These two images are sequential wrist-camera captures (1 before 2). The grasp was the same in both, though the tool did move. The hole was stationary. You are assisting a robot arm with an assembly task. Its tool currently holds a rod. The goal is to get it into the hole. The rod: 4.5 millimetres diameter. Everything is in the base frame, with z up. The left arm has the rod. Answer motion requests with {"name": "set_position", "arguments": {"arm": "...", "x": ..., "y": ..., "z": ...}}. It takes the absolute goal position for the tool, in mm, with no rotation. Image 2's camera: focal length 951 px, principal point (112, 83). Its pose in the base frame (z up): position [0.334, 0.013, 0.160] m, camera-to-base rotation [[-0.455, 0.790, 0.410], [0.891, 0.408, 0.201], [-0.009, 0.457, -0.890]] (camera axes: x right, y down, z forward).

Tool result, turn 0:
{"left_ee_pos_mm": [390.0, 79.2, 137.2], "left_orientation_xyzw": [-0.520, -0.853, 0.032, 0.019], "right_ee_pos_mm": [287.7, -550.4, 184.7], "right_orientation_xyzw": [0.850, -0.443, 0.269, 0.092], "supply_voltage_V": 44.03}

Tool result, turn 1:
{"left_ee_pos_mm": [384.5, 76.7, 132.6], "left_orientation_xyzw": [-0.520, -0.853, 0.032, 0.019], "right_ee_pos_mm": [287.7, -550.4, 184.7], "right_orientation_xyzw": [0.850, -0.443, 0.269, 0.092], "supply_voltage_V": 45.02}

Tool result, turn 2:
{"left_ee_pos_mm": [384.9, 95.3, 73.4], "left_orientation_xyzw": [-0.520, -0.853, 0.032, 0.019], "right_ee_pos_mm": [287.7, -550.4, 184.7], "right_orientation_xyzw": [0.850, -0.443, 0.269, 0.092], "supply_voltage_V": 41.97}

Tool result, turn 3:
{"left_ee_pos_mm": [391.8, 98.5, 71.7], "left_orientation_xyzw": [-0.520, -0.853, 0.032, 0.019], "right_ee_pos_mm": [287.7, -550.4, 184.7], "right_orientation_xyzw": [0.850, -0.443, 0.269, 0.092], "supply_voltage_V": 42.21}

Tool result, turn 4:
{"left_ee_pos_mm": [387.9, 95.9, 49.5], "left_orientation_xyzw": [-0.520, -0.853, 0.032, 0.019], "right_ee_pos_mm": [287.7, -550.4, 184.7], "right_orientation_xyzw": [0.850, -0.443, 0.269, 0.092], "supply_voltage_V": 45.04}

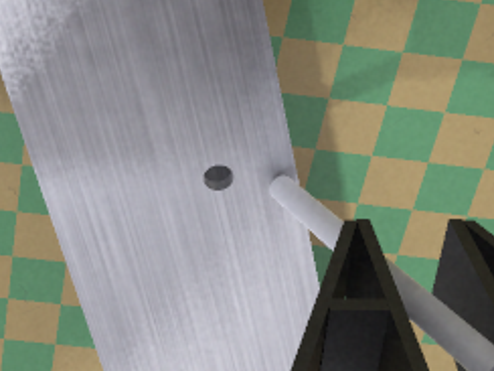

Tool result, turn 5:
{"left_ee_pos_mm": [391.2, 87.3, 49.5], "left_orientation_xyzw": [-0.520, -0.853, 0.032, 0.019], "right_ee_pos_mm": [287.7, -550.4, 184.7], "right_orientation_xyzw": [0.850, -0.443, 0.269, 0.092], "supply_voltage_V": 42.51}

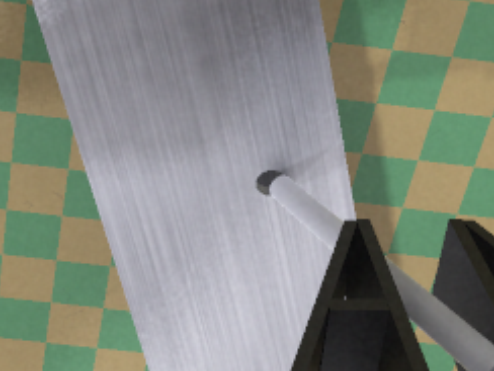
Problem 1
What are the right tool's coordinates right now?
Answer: [287.7, -550.4, 184.7]
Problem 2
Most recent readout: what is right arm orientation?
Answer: [0.850, -0.443, 0.269, 0.092]
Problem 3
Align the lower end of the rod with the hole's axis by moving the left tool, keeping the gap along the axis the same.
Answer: {"name": "set_position", "arguments": {"arm": "left", "x": 392.1, "y": 86.0, "z": 49.5}}
